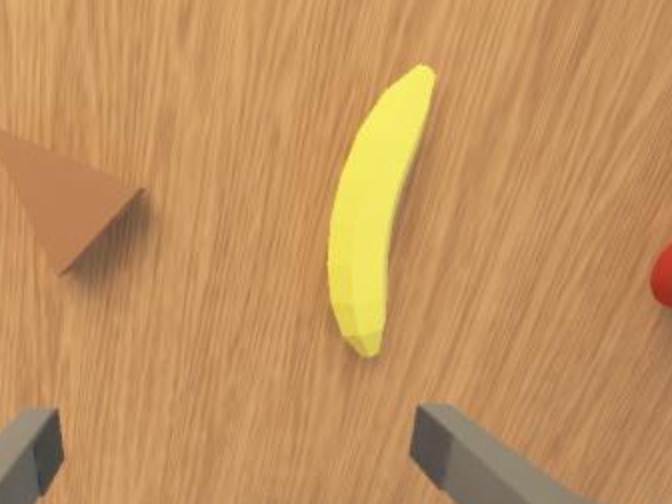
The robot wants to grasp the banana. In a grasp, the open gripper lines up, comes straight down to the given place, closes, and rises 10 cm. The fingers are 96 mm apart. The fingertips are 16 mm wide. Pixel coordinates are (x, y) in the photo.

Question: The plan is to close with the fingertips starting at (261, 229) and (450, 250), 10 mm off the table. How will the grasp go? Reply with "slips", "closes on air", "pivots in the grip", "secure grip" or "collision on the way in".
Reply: secure grip
